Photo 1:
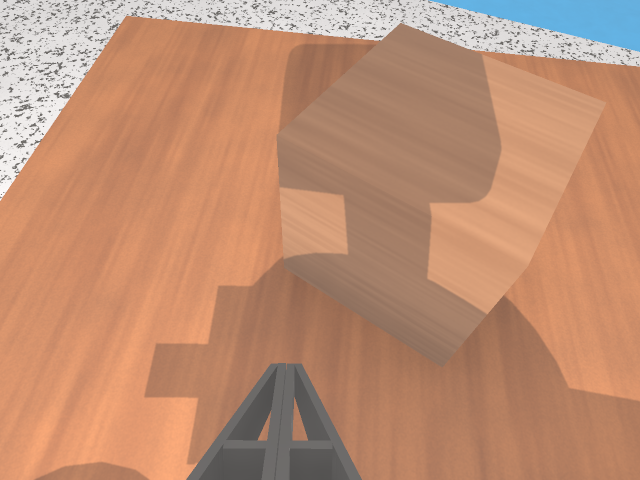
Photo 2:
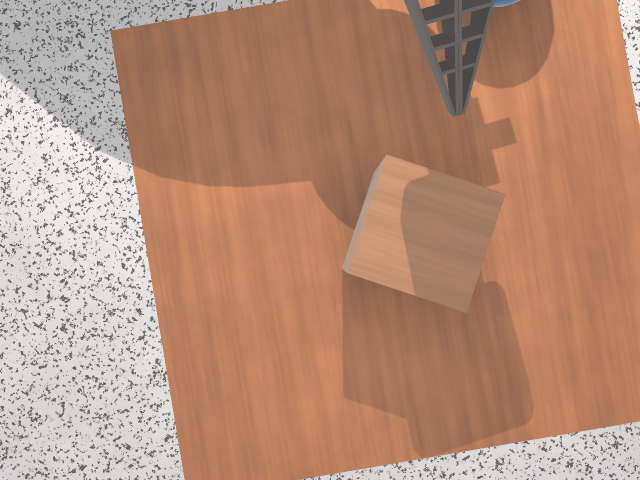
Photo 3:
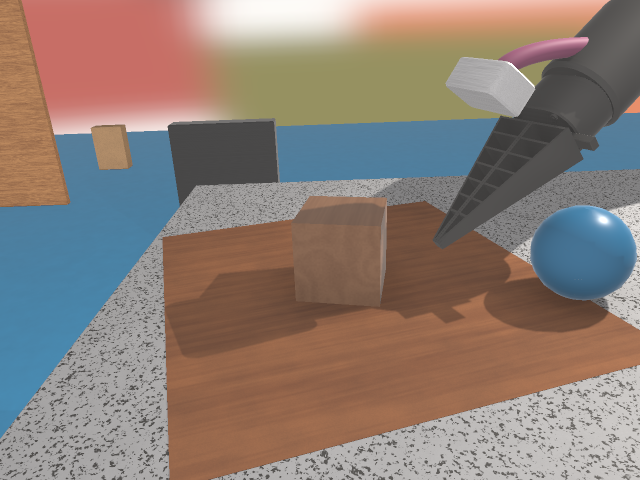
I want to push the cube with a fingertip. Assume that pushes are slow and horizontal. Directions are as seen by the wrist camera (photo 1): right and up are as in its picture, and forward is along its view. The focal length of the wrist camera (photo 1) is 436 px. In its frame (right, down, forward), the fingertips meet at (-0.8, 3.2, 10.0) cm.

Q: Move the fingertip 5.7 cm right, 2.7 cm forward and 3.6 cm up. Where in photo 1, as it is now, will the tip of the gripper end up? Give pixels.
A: (488, 224)

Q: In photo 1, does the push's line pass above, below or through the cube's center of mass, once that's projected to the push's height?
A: Below it

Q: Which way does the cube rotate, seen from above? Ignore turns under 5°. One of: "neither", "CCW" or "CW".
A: CCW
